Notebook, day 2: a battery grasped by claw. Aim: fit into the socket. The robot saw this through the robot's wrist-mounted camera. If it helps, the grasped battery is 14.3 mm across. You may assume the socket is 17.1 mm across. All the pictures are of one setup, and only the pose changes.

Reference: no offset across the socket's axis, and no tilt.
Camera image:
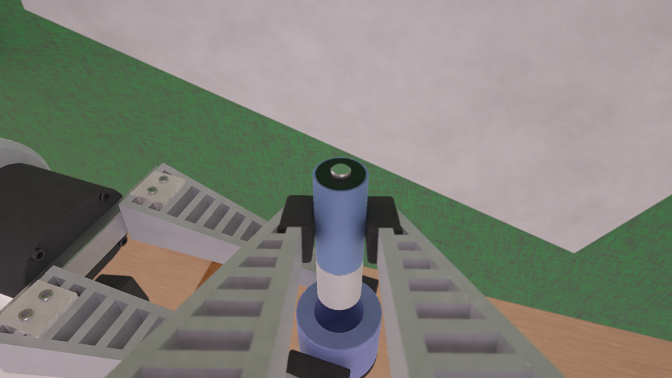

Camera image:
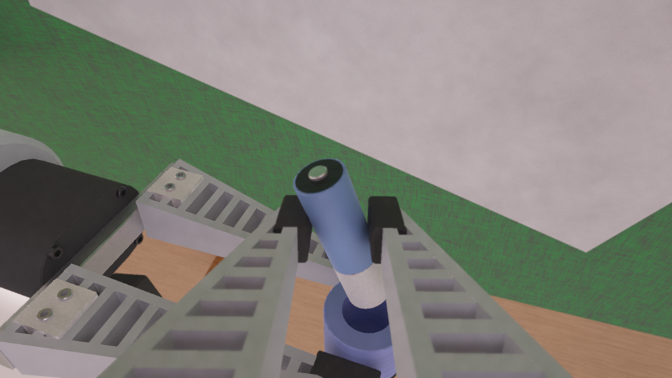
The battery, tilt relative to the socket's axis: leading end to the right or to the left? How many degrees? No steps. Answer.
18 degrees right
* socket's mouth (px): (367, 309)
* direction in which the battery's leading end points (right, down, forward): [0.29, 0.73, 0.61]

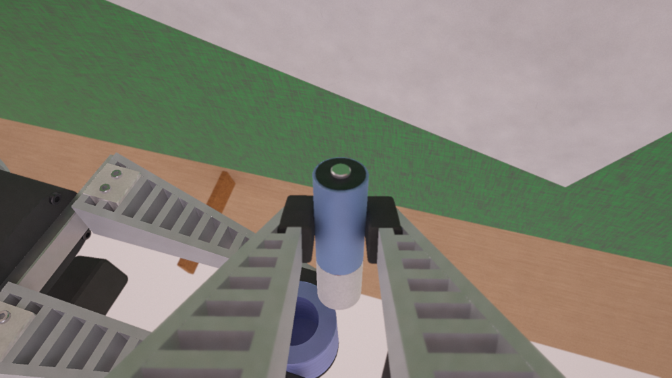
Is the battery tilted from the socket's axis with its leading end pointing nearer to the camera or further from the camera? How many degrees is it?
12 degrees nearer
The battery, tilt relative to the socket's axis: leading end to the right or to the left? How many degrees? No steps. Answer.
5 degrees left
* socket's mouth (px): (294, 320)
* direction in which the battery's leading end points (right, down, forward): [-0.01, 0.76, 0.65]

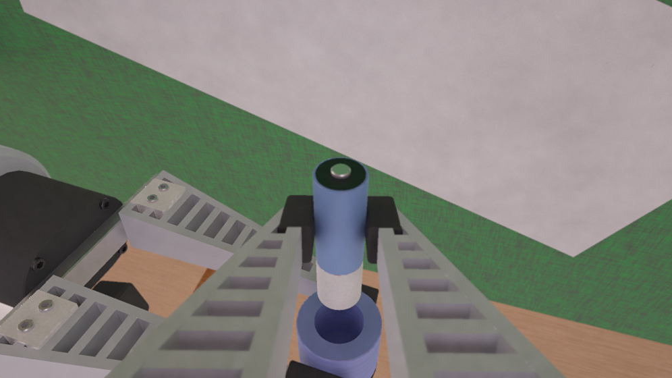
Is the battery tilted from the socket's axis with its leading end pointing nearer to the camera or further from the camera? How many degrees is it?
0 degrees
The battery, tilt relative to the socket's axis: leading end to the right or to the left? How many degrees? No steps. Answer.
0 degrees
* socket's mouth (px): (339, 320)
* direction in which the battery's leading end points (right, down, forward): [-0.01, 0.76, 0.65]

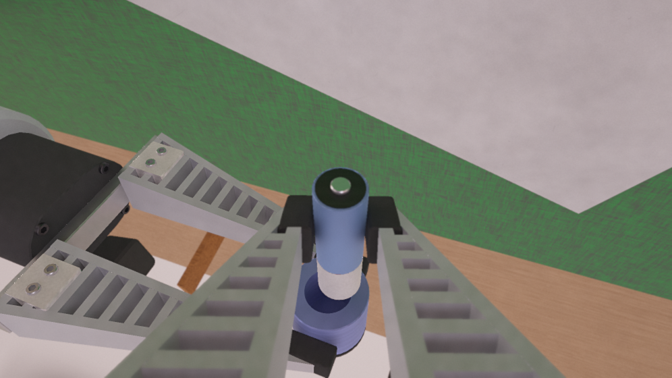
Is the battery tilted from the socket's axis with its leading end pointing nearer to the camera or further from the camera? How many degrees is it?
2 degrees further
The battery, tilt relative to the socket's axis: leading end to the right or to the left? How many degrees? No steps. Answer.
0 degrees
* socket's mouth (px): (328, 290)
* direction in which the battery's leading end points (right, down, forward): [-0.01, 0.63, 0.77]

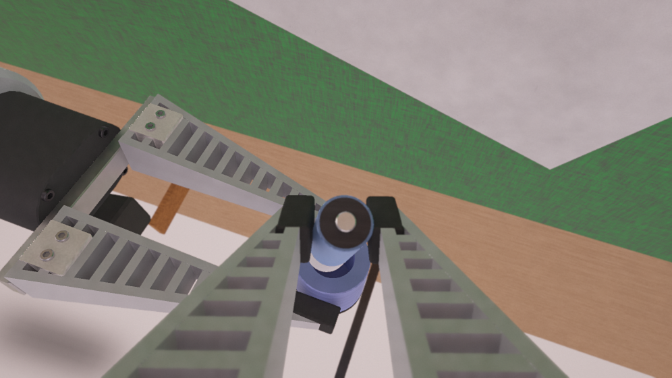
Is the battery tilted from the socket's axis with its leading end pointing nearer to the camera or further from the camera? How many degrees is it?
16 degrees further
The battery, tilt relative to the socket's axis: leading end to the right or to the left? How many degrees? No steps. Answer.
5 degrees left
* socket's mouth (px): (332, 256)
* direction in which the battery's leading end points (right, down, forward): [-0.13, 0.29, 0.95]

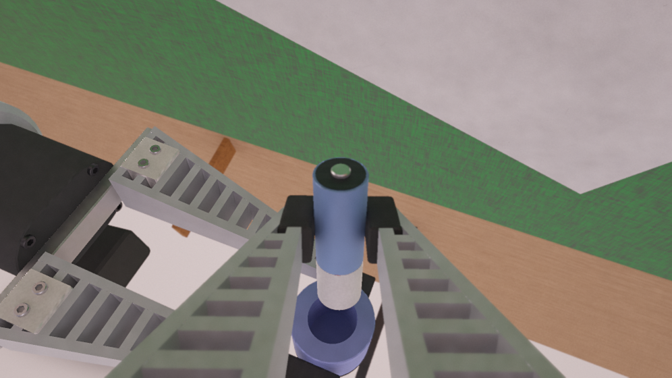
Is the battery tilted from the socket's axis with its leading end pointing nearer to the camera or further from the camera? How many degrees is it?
15 degrees nearer
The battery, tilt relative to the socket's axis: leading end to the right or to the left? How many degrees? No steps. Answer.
3 degrees right
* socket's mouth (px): (332, 318)
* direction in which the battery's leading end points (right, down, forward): [-0.01, 0.76, 0.65]

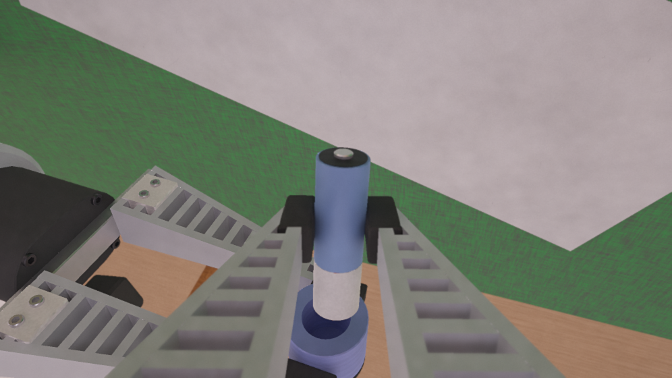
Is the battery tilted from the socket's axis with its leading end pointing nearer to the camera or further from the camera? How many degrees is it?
15 degrees nearer
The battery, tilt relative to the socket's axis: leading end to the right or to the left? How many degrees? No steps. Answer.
2 degrees left
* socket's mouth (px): (326, 316)
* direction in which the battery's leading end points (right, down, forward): [-0.05, 0.89, 0.45]
